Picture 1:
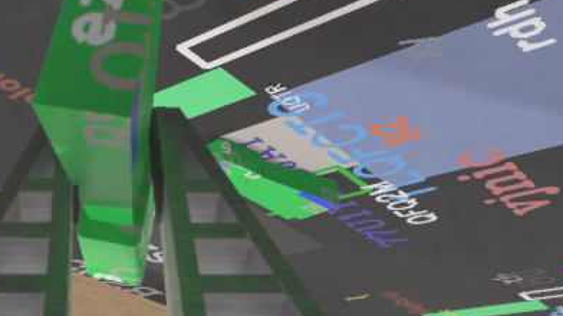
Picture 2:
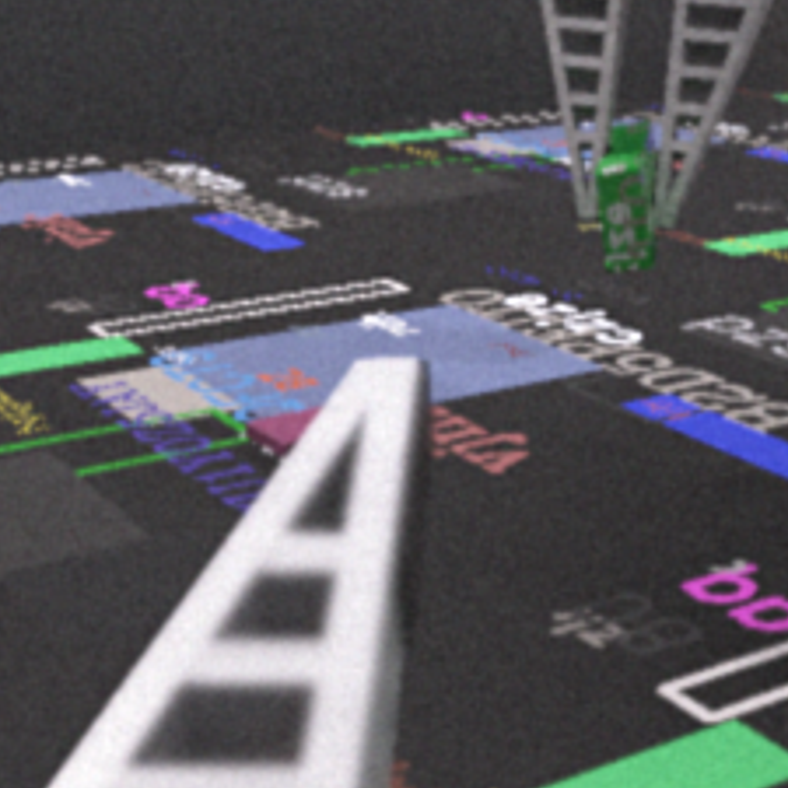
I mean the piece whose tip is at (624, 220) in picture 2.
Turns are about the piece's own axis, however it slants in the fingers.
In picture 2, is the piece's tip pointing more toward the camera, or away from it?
Toward
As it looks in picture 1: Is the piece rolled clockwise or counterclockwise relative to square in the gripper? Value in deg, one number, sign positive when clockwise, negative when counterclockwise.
12
